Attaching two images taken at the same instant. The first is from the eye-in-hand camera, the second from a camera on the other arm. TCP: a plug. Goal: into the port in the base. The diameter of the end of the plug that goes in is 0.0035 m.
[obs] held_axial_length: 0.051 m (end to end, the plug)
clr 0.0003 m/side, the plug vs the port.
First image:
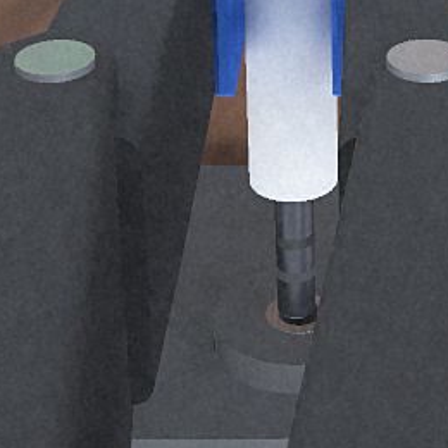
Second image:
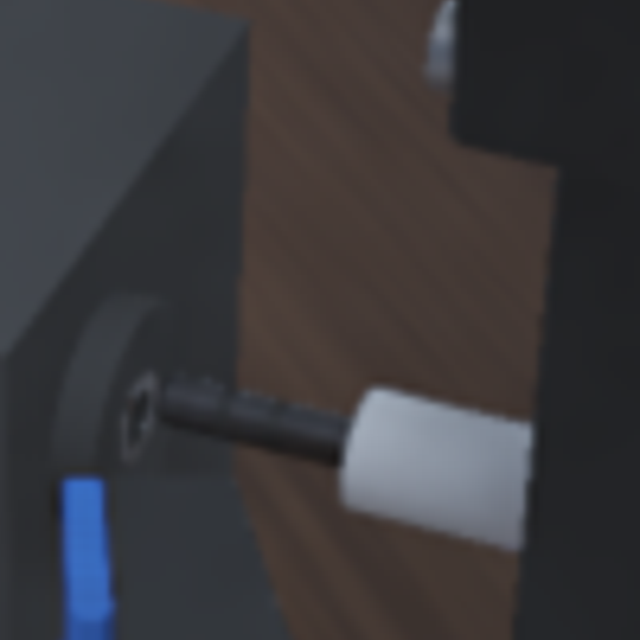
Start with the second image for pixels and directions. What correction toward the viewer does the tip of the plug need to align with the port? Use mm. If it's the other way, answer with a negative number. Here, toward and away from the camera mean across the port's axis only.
-1.2
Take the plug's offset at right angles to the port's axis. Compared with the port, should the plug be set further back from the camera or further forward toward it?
Further back
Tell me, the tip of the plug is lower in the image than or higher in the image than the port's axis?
higher
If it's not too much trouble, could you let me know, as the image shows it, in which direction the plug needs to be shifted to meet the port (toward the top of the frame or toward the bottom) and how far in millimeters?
Toward the bottom of the frame, 1.8 mm
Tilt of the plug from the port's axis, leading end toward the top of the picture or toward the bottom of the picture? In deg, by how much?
0.0 degrees
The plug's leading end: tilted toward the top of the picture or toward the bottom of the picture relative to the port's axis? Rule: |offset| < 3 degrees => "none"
none
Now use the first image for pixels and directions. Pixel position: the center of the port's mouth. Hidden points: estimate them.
[299, 313]
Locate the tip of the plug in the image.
[296, 311]
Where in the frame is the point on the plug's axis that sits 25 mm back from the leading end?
[291, 68]
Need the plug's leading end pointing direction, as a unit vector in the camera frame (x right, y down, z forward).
[-0.01, 0.93, 0.36]
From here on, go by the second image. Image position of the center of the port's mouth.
[138, 418]
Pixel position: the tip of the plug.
[163, 397]
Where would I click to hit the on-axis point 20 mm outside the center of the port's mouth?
[422, 491]
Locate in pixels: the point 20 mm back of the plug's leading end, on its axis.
[449, 470]
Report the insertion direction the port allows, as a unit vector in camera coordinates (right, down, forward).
[-0.92, -0.26, 0.30]
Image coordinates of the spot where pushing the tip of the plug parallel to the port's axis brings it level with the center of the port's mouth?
[139, 391]
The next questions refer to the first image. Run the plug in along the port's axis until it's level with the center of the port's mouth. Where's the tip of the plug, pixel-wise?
[296, 326]
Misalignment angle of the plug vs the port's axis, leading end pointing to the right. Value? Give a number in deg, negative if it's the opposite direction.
0.0
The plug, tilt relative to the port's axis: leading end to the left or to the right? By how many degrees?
0.0 degrees
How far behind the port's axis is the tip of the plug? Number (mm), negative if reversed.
-2.1
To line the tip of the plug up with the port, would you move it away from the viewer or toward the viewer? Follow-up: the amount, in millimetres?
away, 2.1 mm
